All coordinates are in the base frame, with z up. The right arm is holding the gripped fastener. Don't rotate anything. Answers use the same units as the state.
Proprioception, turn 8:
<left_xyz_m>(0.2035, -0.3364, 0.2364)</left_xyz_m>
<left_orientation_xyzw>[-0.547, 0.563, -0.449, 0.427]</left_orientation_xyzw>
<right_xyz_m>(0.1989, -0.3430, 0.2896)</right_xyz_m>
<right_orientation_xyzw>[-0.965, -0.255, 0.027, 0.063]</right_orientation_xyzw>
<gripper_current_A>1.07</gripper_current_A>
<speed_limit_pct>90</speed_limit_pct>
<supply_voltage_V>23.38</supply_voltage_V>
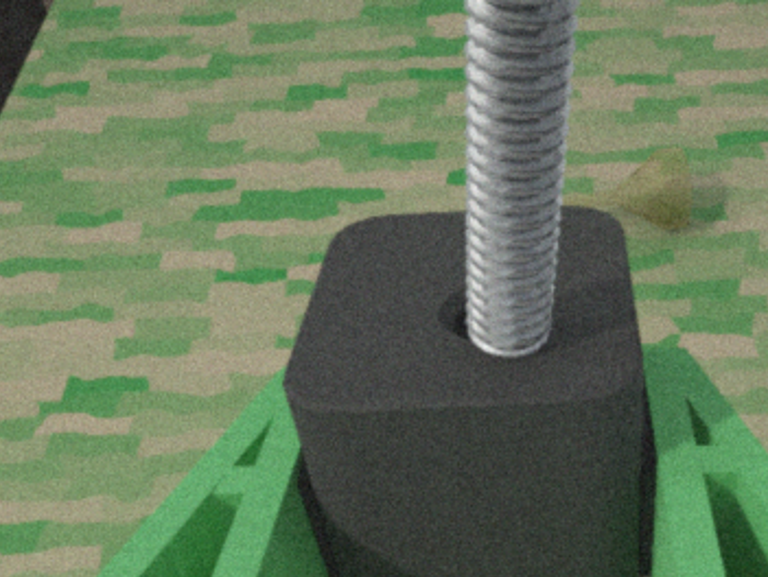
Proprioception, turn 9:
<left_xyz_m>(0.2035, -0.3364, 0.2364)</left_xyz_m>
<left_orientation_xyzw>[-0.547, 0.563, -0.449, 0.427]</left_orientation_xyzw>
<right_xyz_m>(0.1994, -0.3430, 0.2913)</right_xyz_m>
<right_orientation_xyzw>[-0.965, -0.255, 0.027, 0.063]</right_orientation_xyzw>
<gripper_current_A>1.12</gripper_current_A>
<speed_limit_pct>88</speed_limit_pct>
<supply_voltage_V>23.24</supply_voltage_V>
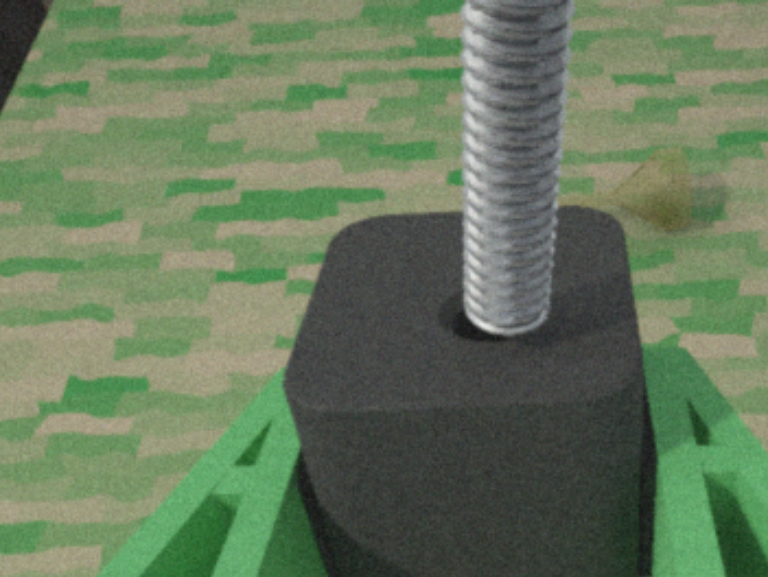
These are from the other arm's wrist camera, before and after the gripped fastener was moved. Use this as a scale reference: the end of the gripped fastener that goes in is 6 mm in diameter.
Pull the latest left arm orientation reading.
[-0.547, 0.563, -0.449, 0.427]

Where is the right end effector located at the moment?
(0.1994, -0.3430, 0.2913)
